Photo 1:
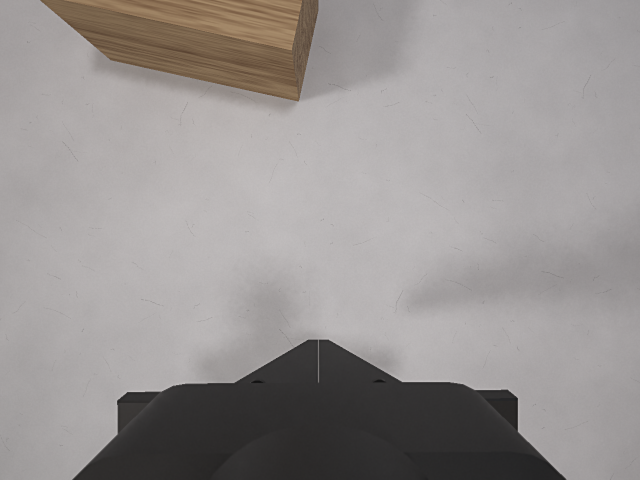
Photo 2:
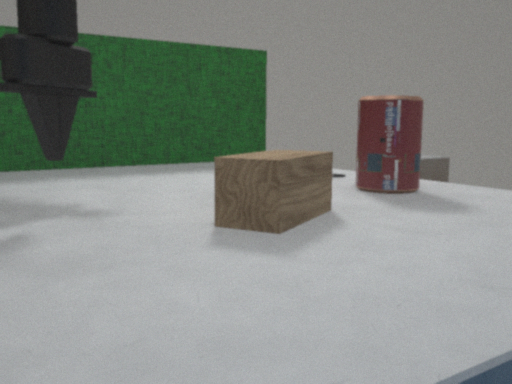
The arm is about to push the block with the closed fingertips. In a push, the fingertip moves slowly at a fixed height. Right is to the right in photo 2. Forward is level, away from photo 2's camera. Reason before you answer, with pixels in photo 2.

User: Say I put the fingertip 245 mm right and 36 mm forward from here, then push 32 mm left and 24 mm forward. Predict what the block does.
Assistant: Center of mass: (278, 186)
Path: (347, 159) to (308, 156)
Looking along the push, its line passes 53 mm right of the center of mass.
Pushing on the right turns it counterclockwise.
Answer: It slides, and turns counterclockwise by about 20° (seen from above).
